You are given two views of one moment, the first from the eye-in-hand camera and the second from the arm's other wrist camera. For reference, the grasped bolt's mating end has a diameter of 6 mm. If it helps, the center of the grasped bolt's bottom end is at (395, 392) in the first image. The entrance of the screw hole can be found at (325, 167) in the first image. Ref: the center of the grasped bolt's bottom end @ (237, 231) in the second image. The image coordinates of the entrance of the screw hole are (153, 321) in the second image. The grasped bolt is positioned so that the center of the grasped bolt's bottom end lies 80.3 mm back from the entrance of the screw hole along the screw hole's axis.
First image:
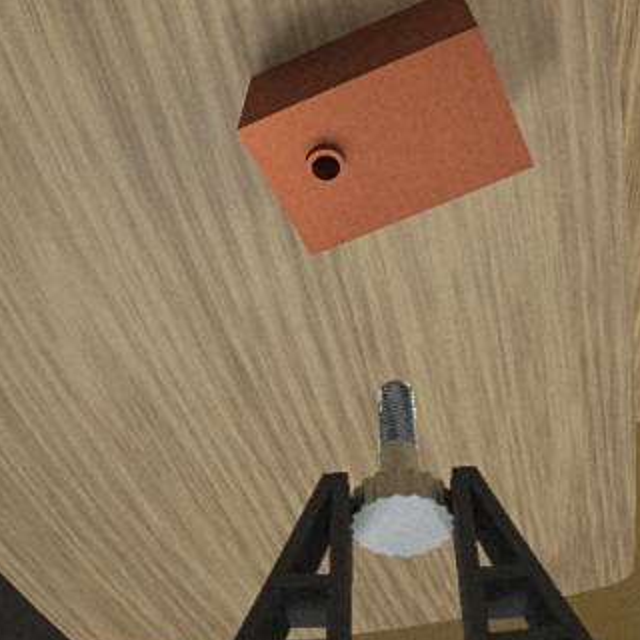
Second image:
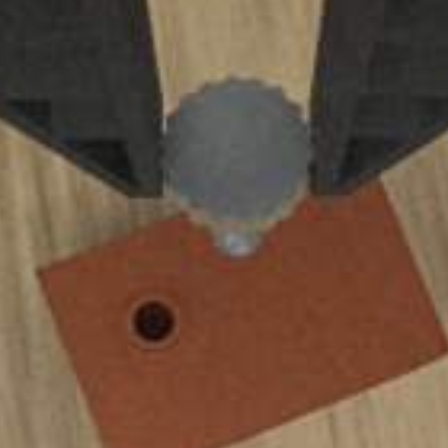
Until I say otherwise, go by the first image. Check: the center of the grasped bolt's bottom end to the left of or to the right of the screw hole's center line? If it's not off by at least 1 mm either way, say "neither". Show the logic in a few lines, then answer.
Tip at (395, 392), screw hole at (325, 167)
Gap along the axis ≈ 80.3 mm
Pushed straight in, it lands at (375, 163)
Its miss has a component of 49.6 px to the right
Scale that way ≈ 3.93 px/mm
Offset = 49.6 / 3.93 = 12.6 mm
=> right
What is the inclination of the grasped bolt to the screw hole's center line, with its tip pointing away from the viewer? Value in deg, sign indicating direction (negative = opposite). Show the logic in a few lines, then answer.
If it were straight, the grasped bolt would be seen about 46° from end-on
It's seen about 42° from end-on
Its tail end leans 46 - 42 = 4° toward the viewer, so its tip points away from the viewer
=> 4
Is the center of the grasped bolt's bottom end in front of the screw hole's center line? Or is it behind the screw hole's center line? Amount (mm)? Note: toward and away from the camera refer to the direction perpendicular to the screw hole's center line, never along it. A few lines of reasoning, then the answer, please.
Tip at (395, 392), screw hole at (325, 167)
Gap along the axis ≈ 80.3 mm
Pushed straight in, it lands at (375, 163)
Its miss has a component of 3.1 px toward the viewer
Scale that way ≈ 3.45 px/mm
Offset = 3.1 / 3.45 = 0.9 mm
=> in front, 0.9 mm
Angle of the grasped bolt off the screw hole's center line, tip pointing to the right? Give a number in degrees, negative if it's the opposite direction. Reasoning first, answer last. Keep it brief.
Tip at (395, 392)
20 mm back along its center line: (400, 480)
If it were straight, that would be at (404, 485)
The difference has a component of 4.6 px to the left
At about 6.79 px/mm, that's 4.6 / 6.79 = 0.7 mm
Its tail end leans asin(0.7 / 20) = 2° that way, so its tip points to the right
=> 2
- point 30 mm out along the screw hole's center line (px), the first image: (323, 233)
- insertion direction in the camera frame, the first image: [-0.07, -0.45, 0.89]
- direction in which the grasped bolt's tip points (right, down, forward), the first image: [-0.04, -0.39, 0.92]
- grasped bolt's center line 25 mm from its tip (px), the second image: (237, 161)
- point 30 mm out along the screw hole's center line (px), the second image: (146, 297)
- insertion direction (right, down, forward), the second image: [-0.02, 0.09, 1.00]
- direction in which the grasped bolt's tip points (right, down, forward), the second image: [0.01, 0.16, 0.99]
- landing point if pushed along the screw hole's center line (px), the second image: (224, 318)
